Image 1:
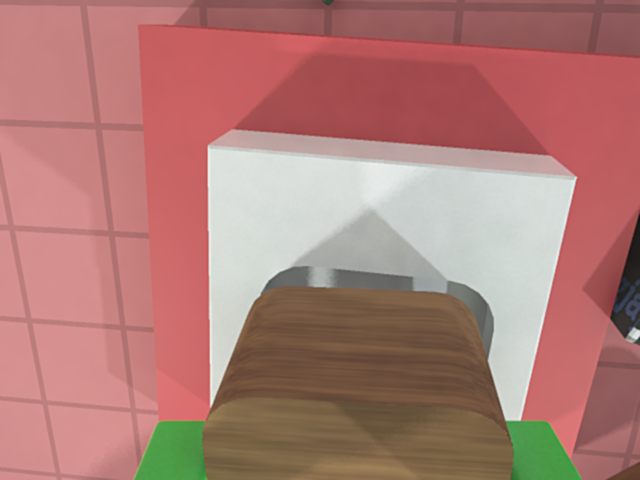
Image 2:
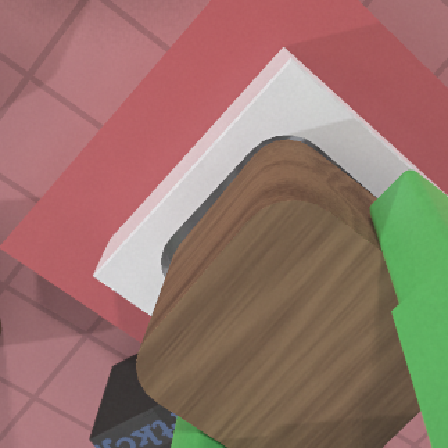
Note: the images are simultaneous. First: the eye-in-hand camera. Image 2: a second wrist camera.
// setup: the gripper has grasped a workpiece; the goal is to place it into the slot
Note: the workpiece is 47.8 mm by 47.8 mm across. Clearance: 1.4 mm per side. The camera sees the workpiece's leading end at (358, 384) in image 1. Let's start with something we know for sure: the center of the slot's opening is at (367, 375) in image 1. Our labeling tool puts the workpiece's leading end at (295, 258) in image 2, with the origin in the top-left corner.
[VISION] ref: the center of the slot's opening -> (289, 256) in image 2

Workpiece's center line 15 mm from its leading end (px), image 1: (356, 433)
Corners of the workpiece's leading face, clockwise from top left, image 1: (244, 283), (482, 293), (459, 472), (257, 458)
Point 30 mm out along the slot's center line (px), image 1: (360, 474)
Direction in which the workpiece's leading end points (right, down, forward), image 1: [0.09, -0.41, 0.91]
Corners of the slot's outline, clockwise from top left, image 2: (282, 116), (431, 244), (294, 376), (142, 268)
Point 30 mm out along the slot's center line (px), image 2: (304, 337)
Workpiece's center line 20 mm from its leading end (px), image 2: (300, 308)
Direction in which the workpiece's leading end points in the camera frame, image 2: [-0.01, -0.25, 0.97]
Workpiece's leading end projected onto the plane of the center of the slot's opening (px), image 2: (293, 251)
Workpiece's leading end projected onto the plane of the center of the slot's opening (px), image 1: (359, 375)
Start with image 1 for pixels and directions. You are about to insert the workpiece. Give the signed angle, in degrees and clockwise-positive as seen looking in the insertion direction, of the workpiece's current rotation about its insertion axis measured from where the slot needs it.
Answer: -3°
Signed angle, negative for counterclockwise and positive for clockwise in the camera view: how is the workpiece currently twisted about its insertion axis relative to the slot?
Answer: -3°
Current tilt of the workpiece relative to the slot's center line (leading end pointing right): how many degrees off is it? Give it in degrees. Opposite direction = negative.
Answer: -2
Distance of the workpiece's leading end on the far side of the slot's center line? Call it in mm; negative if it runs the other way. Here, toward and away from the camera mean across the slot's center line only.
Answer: 0.0
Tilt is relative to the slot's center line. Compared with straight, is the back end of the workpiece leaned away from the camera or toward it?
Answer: Away from the camera
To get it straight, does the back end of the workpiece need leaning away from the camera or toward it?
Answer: Toward the camera
